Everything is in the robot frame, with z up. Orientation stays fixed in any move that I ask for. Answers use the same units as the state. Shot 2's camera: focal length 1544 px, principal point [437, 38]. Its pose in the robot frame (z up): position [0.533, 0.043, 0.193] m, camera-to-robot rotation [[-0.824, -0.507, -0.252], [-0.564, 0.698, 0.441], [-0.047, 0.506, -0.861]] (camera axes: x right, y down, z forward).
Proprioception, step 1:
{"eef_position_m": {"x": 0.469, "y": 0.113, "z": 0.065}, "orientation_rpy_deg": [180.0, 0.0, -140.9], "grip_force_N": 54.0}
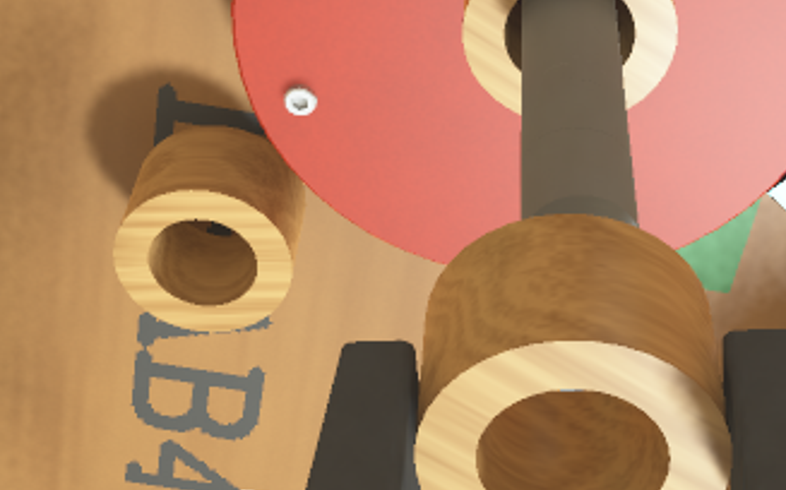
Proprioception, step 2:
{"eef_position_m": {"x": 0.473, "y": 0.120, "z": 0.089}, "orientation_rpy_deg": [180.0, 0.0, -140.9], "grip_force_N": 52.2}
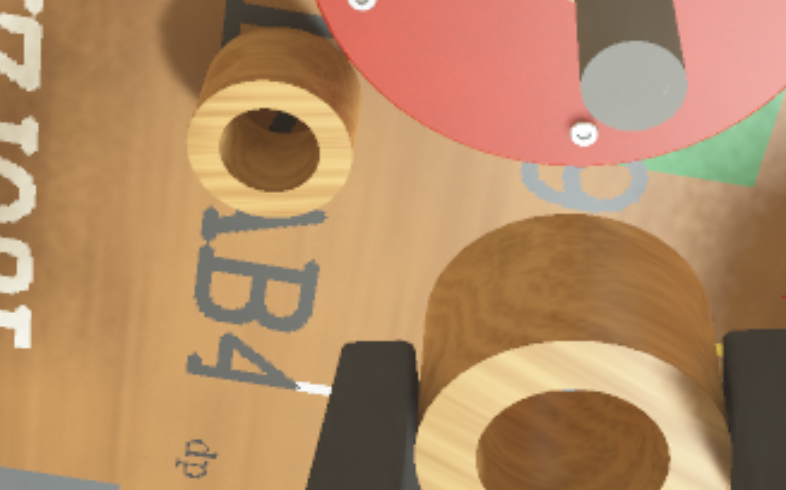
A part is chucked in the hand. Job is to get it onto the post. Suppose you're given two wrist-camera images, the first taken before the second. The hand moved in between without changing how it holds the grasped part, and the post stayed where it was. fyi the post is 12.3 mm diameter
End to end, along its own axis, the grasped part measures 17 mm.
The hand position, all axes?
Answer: {"x": 0.473, "y": 0.120, "z": 0.089}
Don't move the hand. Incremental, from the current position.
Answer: {"x": 0.000, "y": 0.000, "z": 0.000}
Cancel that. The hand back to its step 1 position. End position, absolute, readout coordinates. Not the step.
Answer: {"x": 0.469, "y": 0.113, "z": 0.065}
